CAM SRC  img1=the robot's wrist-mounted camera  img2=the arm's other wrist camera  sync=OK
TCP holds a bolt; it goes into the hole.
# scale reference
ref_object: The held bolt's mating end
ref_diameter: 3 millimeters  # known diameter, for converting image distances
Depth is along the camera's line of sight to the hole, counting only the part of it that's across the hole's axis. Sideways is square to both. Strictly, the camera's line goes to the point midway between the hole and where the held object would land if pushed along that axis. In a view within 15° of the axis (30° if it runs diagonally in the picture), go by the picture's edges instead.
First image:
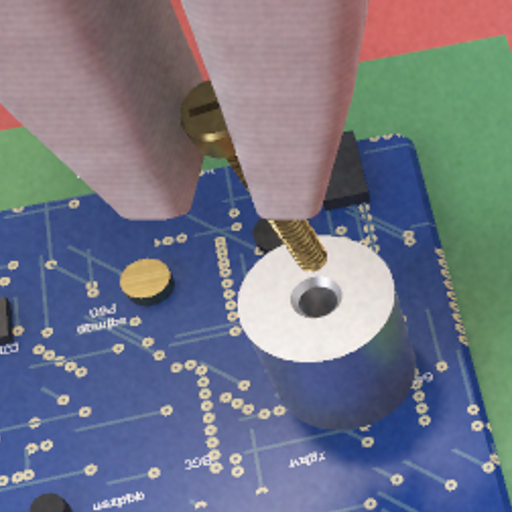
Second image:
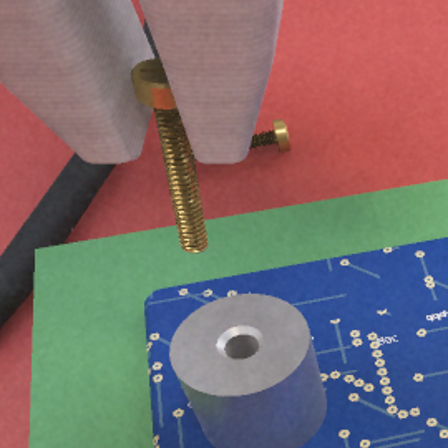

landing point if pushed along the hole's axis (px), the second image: (220, 315)
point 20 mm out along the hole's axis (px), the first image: (251, 138)
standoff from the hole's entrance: 10.4 mm
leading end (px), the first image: (313, 259)
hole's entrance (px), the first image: (316, 297)
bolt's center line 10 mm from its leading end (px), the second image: (178, 159)
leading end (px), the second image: (194, 245)

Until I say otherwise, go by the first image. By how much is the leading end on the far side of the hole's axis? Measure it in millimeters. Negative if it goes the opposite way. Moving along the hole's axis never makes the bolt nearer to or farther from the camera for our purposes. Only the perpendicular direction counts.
-5.3

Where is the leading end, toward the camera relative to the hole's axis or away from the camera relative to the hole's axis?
toward

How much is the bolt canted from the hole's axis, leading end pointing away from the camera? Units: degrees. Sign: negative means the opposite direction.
3

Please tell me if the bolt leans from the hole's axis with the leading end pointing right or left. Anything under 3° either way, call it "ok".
right

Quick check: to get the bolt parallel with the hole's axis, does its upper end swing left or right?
right
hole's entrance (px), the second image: (240, 342)
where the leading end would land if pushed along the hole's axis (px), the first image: (341, 332)
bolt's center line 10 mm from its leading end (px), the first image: (264, 185)
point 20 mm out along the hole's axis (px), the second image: (187, 197)

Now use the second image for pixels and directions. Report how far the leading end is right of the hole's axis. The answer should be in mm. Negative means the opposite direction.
-1.0

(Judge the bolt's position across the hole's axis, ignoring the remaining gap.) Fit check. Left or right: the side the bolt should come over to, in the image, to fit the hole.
Right
